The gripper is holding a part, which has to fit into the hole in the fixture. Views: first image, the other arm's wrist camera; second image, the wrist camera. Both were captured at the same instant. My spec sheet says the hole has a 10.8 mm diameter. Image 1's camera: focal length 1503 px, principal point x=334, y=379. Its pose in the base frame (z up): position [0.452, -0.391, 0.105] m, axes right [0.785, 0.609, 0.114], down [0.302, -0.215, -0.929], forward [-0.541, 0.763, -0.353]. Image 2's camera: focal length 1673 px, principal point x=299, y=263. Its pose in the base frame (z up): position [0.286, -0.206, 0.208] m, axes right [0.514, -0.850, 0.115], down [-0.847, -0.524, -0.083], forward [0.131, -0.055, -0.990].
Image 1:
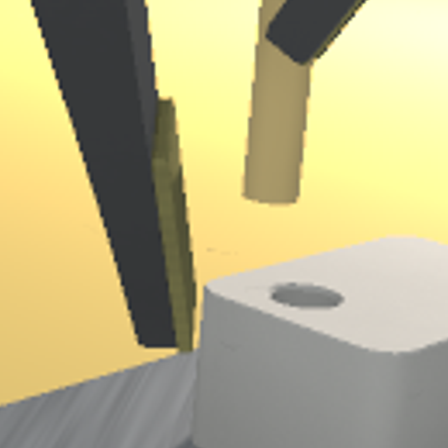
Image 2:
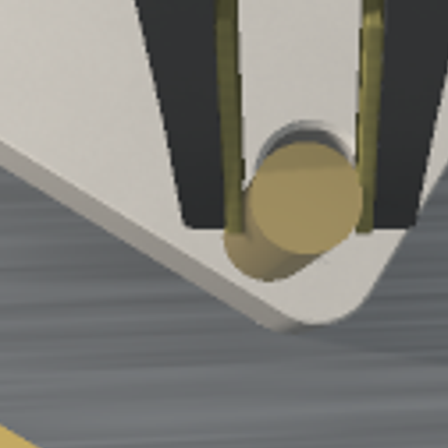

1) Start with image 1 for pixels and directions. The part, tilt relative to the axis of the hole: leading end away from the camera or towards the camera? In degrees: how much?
0°
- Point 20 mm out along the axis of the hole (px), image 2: x=338, y=148
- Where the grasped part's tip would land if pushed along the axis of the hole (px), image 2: x=256, y=248
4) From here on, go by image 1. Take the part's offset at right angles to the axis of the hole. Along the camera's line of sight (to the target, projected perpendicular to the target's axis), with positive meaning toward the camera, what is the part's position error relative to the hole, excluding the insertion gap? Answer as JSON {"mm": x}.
{"mm": -6.8}
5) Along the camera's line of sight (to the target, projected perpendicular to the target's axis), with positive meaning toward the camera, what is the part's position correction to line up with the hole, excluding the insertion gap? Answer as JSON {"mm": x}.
{"mm": 6.8}
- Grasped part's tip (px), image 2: x=268, y=236
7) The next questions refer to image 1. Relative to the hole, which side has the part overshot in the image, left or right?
Left
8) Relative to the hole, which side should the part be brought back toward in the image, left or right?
Right
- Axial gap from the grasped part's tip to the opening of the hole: 13.3 mm
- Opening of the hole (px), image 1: x=304, y=295
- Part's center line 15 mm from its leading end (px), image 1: x=279, y=102
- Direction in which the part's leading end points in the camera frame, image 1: [-0.11, 0.93, 0.35]
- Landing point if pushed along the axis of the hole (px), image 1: x=261, y=278
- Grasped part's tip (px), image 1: x=270, y=197
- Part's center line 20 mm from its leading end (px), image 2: x=291, y=213
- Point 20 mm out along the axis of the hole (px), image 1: x=318, y=170
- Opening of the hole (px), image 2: x=312, y=176
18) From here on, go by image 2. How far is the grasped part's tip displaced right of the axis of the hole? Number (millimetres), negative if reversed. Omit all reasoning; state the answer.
-5.9
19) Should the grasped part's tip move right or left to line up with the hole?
Right
